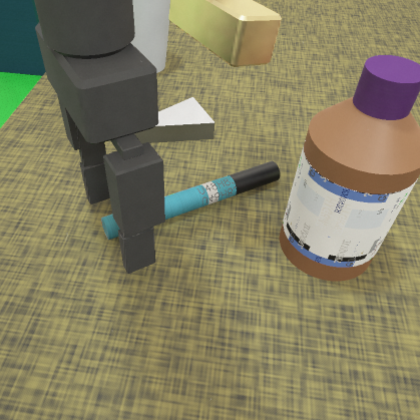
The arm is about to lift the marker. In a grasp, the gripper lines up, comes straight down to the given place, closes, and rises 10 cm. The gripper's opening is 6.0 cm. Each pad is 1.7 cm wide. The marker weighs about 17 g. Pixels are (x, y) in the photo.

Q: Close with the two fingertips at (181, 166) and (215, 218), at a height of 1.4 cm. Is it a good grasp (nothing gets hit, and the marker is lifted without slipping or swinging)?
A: No.
